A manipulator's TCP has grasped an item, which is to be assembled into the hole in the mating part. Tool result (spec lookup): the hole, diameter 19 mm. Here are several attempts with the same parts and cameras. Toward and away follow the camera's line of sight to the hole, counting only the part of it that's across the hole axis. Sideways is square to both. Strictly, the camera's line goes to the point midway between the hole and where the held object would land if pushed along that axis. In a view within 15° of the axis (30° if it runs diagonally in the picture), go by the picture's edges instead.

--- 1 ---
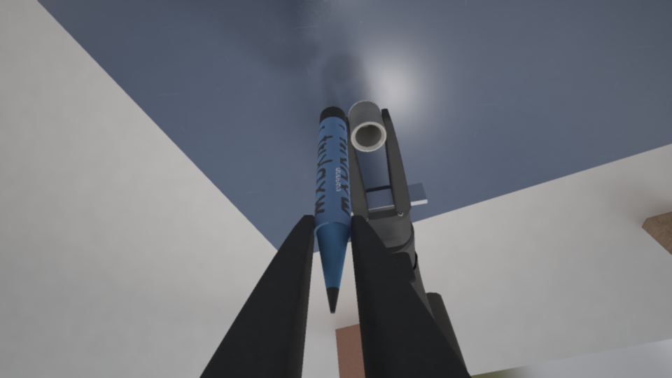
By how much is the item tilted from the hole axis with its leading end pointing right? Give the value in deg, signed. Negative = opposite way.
2
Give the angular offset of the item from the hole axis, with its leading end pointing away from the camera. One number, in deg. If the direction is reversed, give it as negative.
-3
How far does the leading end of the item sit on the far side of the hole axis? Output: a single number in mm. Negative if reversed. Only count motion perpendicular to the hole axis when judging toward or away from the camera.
-20.6
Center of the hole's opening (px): (368, 137)
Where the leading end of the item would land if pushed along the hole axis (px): (332, 116)

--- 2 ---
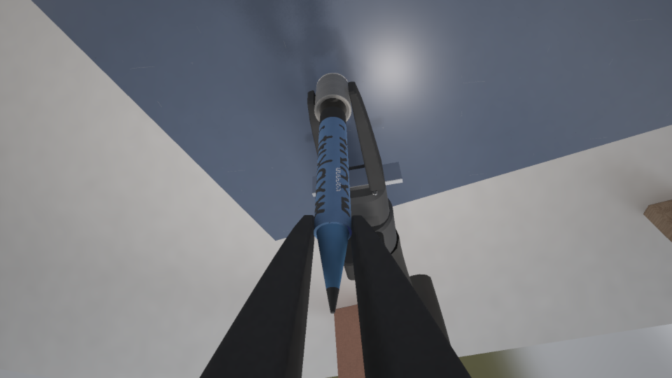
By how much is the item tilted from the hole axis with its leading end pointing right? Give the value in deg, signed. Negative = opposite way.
0
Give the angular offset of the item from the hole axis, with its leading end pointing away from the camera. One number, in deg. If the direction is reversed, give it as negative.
0
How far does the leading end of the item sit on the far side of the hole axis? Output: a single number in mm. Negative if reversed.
0.0
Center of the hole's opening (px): (332, 111)
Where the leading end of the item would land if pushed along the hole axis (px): (332, 111)

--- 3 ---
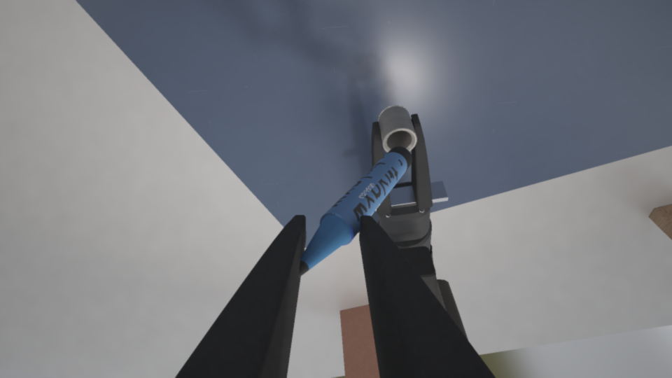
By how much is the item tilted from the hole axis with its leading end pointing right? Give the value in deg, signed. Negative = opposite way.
21
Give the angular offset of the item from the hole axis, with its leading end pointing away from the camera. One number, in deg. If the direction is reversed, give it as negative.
26
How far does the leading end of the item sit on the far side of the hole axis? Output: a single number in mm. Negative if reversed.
-4.2
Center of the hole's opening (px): (399, 142)
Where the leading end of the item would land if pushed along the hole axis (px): (395, 139)

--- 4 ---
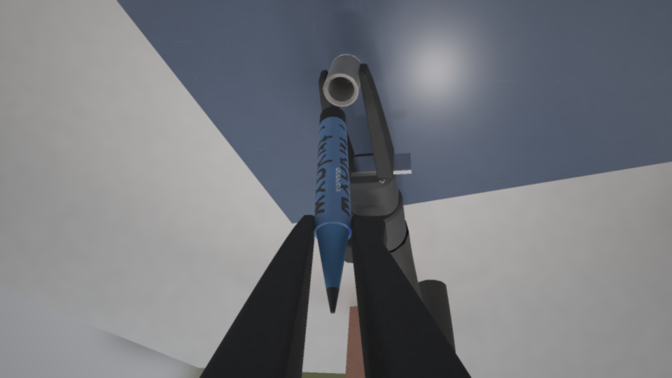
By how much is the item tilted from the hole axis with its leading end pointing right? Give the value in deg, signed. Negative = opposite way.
-9
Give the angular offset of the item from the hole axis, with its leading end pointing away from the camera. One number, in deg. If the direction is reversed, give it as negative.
3
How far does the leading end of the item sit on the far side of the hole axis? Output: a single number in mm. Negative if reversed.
7.0
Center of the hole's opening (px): (340, 90)
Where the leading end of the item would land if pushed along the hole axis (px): (338, 99)

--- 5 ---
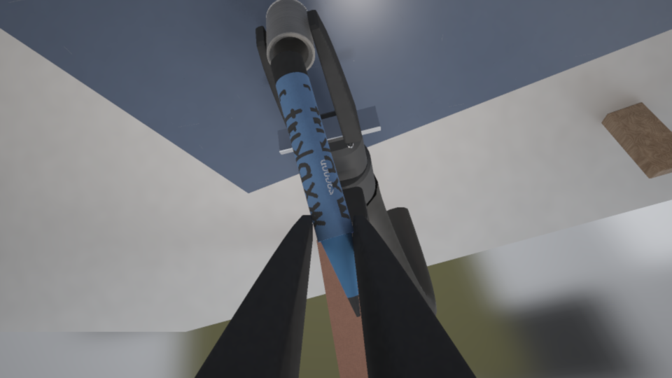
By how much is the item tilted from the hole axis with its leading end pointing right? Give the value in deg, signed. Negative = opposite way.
-10
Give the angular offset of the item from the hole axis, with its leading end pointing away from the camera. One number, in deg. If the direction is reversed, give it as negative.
-17
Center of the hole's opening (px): (291, 56)
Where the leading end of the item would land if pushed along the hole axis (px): (286, 56)

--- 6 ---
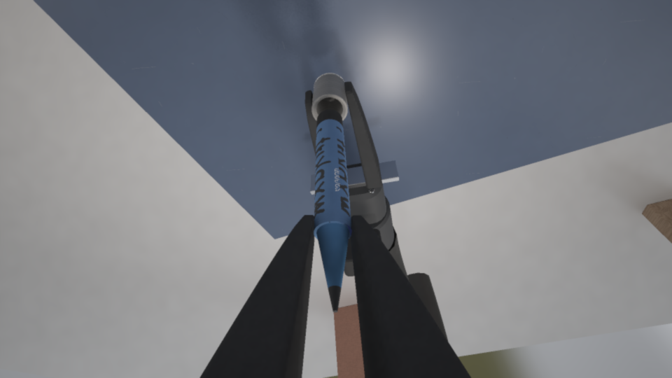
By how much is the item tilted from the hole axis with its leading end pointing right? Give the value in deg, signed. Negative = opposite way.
-1
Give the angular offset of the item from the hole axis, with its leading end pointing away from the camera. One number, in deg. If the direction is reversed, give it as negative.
1
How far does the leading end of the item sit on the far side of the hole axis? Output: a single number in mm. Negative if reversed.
-0.2
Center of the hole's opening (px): (329, 111)
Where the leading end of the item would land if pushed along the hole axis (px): (329, 110)

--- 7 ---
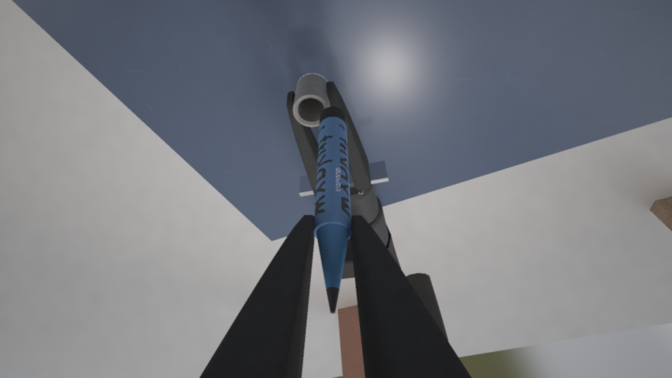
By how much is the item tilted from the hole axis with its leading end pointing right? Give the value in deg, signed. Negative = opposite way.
0
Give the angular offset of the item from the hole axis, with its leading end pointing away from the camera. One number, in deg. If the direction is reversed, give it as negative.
0
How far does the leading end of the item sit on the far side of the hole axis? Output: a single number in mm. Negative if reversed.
-1.8
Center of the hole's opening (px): (311, 111)
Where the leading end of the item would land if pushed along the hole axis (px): (332, 110)

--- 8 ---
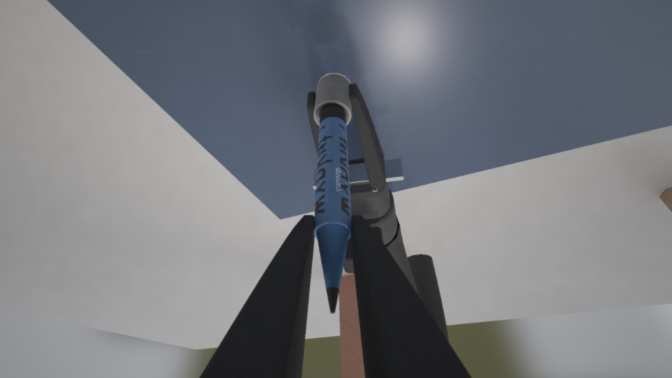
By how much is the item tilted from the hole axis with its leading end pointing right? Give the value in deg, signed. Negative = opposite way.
-2
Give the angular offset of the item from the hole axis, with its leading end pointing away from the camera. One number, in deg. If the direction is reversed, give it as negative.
6
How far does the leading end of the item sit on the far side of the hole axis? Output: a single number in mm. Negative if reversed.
-0.3
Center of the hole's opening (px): (332, 116)
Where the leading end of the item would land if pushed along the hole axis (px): (332, 116)
